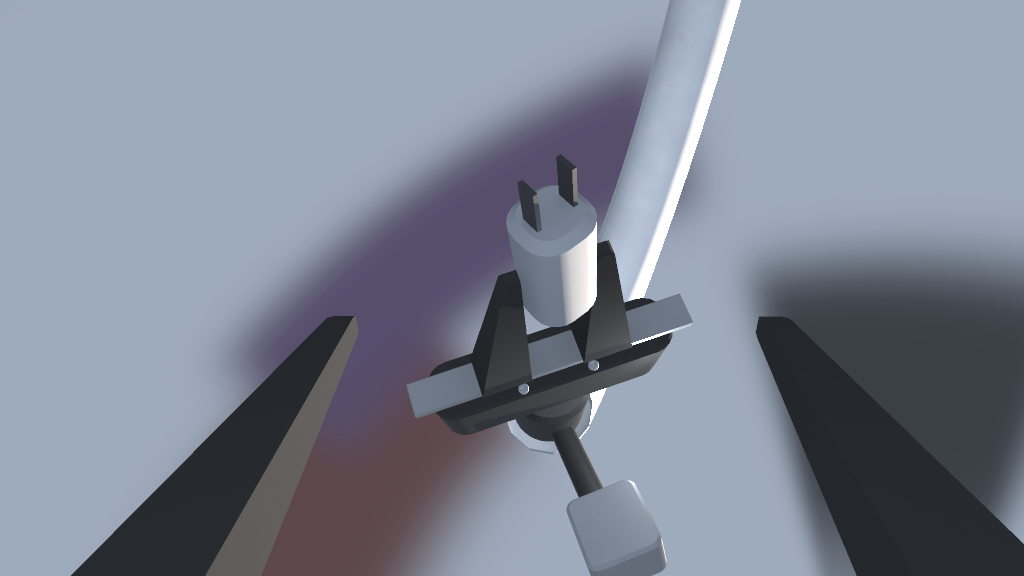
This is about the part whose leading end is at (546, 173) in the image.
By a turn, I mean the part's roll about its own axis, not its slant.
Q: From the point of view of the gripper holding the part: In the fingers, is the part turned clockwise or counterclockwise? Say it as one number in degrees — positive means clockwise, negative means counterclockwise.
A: 20.0
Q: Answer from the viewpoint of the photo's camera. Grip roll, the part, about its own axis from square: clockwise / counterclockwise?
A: counterclockwise
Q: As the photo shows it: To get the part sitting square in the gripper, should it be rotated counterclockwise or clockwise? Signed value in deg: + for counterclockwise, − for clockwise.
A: -20.0
